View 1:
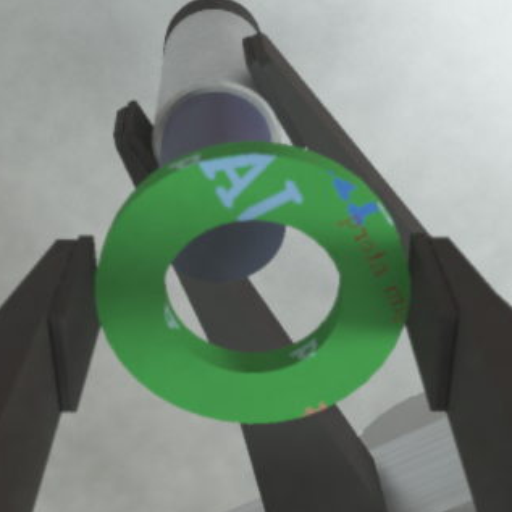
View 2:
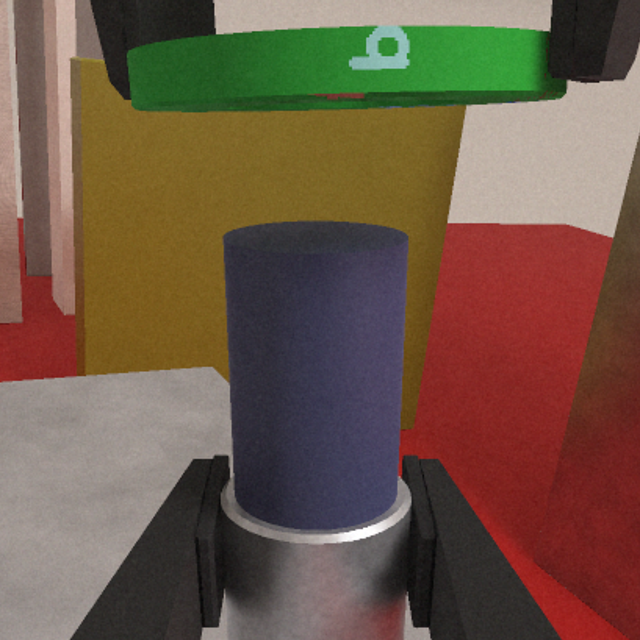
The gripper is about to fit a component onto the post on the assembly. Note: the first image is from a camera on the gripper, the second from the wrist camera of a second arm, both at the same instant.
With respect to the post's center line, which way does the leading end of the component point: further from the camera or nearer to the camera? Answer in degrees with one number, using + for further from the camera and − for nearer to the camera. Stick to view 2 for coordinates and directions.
-3
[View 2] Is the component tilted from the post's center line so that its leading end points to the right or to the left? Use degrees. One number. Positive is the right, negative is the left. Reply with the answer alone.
+1
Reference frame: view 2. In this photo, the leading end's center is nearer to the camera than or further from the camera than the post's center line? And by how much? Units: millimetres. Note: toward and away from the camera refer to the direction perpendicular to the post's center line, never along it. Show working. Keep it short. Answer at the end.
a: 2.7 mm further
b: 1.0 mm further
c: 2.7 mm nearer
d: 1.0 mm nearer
View 2: leading end at (346, 105), post at (315, 235)
View 1: leading end at (252, 281), post at (219, 226)
Let g be the gap along the axis, d the offset away from view 2's camera, and s the offset to the right in view 2
s ≈ 2.6 mm
In view 2 it looks 10.4 mm out along the axis: 0.99 g + 0.17 d = 10.4
In view 1 it looks 6.4 mm out along the axis: 0.49 g - 0.78 d - 0.4 s = 6.4
Solving: g = 11.0 mm, d = -2.7 mm
Answer: c
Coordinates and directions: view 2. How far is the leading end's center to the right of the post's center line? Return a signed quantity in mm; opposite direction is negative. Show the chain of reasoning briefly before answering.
Leading end at (346, 105), post at (315, 235)
Gap along the axis ≈ 11.1 mm
Pushed straight on, it lands at (345, 241)
Its miss has a component of 29.2 px to the right
Scale that way ≈ 11.26 px/mm
Offset = 29.2 / 11.26 = 2.6 mm
Answer: +2.6
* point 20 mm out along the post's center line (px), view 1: (222, 320)
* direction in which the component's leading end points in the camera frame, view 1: [0.01, -0.44, 0.90]
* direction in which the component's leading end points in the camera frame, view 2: [0.03, 0.94, 0.35]
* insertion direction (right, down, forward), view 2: [0.00, 0.92, 0.40]
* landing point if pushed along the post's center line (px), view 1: (247, 233)
